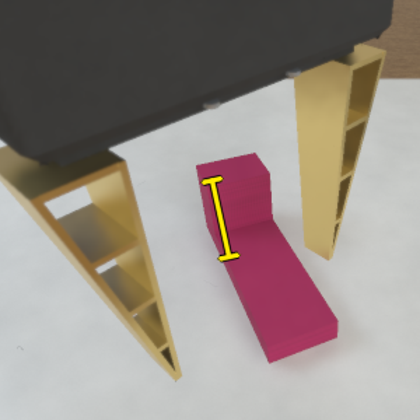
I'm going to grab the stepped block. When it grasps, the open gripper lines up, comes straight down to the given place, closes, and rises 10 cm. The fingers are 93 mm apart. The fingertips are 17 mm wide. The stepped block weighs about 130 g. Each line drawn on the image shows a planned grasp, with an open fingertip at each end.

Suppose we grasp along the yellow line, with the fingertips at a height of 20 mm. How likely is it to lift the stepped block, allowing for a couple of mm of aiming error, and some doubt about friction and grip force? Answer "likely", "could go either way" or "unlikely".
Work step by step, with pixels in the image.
Open fingertips: (212, 180) and (229, 256)
Way in: clear.
The fingers overlap it by 34 mm from their tips.
Width at the pads: 32 mm
Once gripped, the pads press on it head-on.
Weight: about 130 g
Center of mass: (252, 239), 36 mm horizontally from the middle of where it's gripped
The pads can hold that.
Answer: likely
